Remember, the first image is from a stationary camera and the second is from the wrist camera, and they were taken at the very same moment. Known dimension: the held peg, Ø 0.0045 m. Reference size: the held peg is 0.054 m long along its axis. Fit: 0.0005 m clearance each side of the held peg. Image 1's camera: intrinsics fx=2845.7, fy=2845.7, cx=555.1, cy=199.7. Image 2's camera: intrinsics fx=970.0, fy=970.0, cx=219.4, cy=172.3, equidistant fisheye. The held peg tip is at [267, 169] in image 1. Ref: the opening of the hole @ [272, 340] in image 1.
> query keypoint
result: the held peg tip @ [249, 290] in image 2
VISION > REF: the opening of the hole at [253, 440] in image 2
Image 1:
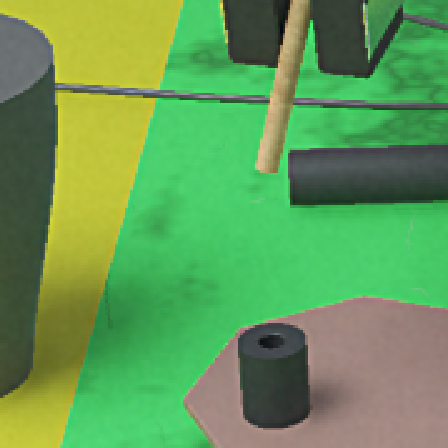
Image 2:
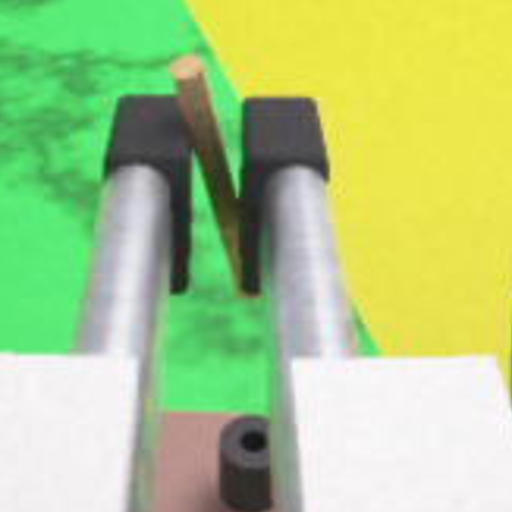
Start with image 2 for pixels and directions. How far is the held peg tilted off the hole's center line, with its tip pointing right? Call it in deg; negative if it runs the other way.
10

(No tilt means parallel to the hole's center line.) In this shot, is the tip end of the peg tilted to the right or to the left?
It's tilted to the right.

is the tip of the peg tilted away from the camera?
yes

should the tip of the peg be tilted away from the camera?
no

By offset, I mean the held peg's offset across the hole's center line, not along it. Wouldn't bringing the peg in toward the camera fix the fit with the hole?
Yes

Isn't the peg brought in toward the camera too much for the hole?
No

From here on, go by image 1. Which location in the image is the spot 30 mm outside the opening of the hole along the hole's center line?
[263, 211]

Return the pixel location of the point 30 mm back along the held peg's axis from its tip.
[298, 24]

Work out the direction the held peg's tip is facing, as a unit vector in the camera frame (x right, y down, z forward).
[-0.23, 0.92, 0.30]

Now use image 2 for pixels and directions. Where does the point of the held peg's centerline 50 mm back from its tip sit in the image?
[192, 89]

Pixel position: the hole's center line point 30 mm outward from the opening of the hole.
[259, 338]

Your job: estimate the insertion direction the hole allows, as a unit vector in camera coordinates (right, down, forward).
[-0.01, 0.81, 0.59]

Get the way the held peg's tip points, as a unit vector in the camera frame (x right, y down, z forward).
[0.18, 0.64, 0.75]

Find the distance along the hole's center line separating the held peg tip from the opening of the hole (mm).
40.6 mm

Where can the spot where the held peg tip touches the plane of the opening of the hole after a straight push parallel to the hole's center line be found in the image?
[242, 434]

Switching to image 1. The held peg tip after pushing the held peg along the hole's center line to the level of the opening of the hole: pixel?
[279, 346]
